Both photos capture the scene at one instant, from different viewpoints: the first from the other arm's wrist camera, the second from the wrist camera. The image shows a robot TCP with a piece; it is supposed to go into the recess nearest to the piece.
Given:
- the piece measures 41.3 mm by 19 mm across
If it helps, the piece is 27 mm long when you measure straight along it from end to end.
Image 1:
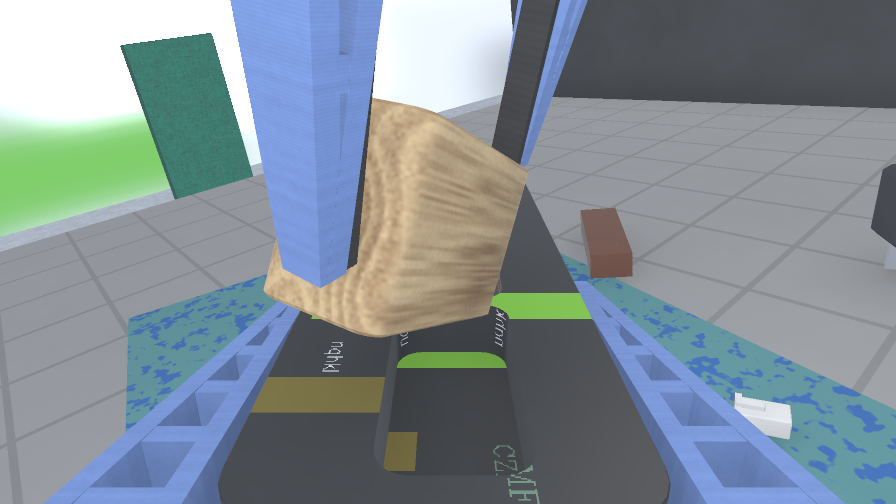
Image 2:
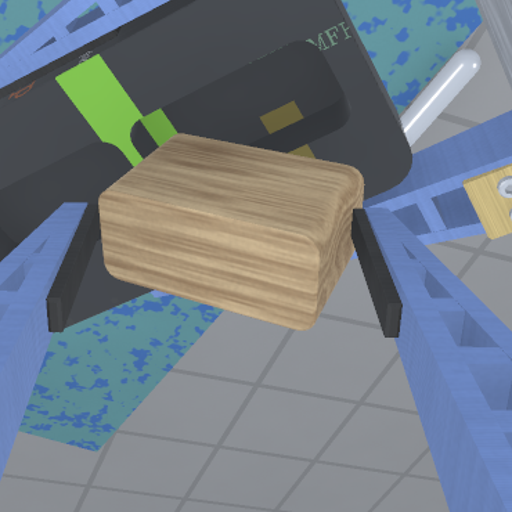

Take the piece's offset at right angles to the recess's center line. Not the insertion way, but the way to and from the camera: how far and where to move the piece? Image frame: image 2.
8.2 mm closer to the camera
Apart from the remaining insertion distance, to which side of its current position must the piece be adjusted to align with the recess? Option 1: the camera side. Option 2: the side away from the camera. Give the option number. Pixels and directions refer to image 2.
1
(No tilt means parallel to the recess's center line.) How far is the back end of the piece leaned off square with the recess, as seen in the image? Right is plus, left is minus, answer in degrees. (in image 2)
-23°
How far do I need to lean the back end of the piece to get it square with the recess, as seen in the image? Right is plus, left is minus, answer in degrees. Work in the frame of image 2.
23°
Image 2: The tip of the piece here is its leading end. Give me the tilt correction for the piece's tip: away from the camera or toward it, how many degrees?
Toward the camera, 5°
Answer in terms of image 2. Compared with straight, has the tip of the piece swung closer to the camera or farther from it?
farther
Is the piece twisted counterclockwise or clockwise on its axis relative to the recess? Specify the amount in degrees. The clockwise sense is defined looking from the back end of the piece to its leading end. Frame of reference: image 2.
Clockwise, 28°
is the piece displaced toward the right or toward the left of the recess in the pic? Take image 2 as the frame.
toward the right
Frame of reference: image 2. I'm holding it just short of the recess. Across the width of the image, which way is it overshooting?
To the right.
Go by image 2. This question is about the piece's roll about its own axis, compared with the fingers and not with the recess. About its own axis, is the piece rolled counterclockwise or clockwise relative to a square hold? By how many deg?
Counterclockwise, 1°
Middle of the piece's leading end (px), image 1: (393, 305)
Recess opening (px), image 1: (453, 370)
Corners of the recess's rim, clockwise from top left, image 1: (397, 304), (506, 304), (543, 475), (369, 475)
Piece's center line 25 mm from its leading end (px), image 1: (435, 149)
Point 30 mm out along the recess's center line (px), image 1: (454, 196)
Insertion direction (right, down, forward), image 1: [0.00, 0.92, 0.40]
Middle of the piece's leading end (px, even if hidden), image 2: (261, 190)
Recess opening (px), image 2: (238, 124)
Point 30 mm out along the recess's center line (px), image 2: (236, 208)
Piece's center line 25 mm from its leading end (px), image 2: (206, 254)
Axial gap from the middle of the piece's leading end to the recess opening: 12.4 mm
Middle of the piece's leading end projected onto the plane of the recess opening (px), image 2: (261, 157)
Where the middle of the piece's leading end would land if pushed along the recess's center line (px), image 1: (396, 371)
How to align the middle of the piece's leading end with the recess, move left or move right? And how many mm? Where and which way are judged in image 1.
Right, 9.5 mm
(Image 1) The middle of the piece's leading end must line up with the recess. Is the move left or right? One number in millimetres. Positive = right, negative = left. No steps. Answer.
+9.5
